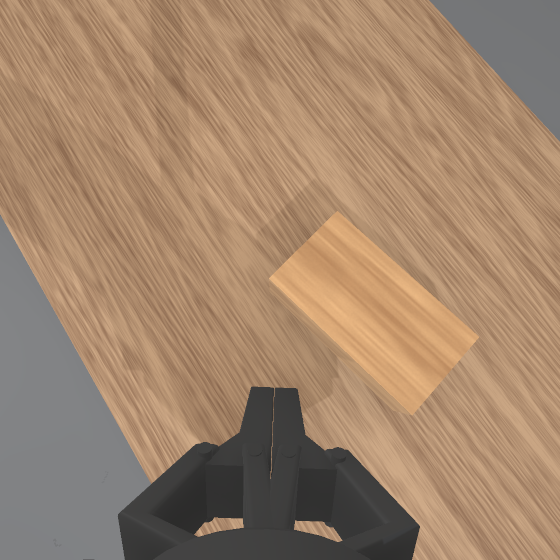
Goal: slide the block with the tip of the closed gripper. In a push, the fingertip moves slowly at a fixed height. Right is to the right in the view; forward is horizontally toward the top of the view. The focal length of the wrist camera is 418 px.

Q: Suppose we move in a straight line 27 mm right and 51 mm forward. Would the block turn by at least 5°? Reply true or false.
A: true
